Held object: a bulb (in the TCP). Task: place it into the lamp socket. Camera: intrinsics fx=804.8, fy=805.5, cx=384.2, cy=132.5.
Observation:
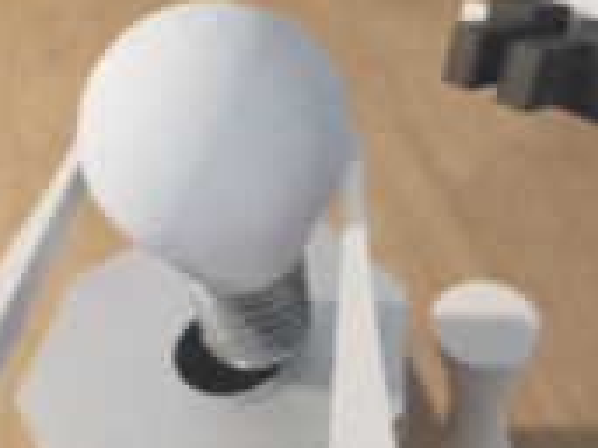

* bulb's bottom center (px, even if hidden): (259, 324)
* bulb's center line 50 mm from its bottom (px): (224, 160)
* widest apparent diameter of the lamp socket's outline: 119 px
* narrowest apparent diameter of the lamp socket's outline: 91 px
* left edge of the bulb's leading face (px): (208, 336)
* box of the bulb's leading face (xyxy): [208, 285, 309, 366]
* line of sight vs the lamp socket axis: 39.7 degrees
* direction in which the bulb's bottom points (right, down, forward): [0.04, 0.79, 0.61]
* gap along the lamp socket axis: 3.4 mm
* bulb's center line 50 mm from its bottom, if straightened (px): (233, 156)
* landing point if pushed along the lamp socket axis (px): (260, 333)
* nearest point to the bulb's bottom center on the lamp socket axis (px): (230, 337)
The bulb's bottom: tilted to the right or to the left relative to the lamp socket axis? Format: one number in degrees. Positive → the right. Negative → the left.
2.0
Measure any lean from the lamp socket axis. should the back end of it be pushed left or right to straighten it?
right
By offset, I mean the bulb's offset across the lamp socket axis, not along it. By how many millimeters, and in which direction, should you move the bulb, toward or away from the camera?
1.9 mm toward the camera
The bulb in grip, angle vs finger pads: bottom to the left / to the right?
right
